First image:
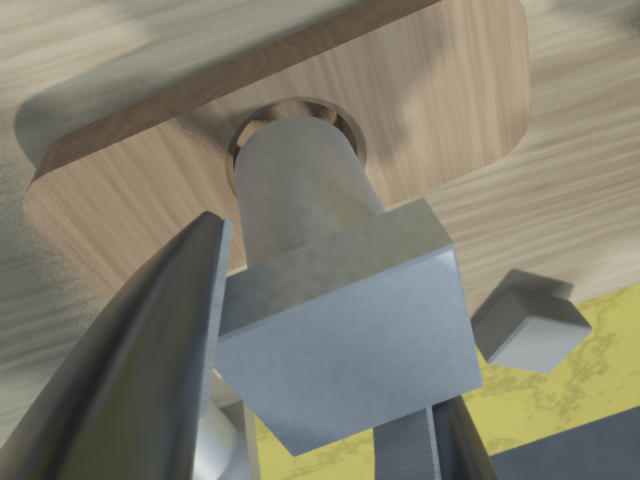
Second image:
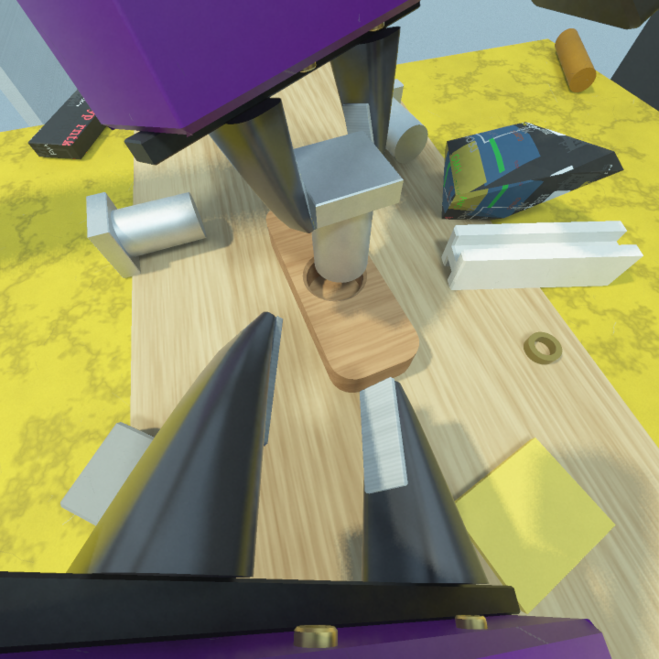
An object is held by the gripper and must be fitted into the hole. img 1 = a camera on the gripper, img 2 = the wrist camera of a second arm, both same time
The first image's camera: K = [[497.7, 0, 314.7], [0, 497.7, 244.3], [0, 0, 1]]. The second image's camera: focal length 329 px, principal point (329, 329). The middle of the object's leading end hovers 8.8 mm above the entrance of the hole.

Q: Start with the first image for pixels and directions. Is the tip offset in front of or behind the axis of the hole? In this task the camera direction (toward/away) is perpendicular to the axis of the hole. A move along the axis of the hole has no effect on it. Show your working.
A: The first image: tip at (295, 172), hole at (297, 165)
The second image: tip at (340, 261), hole at (334, 274)
Let g be the gap along the axis, d the offset away from the first image's camera, and s the offset to the right in the first image
s ≈ -1.1 mm
In the first image it looks 1.3 mm out along the axis: 0.51 g + 0.86 d + 0.01 s = 1.3
In the second image it looks 7.2 mm out along the axis: 0.63 g - 0.25 d - 0.74 s = 7.2
Solving: g = 8.7 mm, d = -3.6 mm
Final answer: in front

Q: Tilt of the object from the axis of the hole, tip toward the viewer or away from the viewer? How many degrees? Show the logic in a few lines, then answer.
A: Tip at (295, 172)
50 mm back along its center line: (348, 335)
If it were straight, that would be at (347, 331)
The difference has a component of 4.6 px away from the viewer
At about 4.05 px/mm, that's 4.6 / 4.05 = 1.1 mm
Its back end leans asin(1.1 / 50) = 1° that way, so its tip points toward the viewer
Final answer: toward, 1°
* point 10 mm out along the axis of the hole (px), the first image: (304, 186)
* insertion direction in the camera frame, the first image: [-0.20, -0.61, 0.77]
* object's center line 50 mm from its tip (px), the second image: (341, 179)
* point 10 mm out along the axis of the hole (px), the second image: (335, 262)
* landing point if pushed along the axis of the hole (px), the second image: (340, 271)
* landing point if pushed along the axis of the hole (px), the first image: (289, 154)
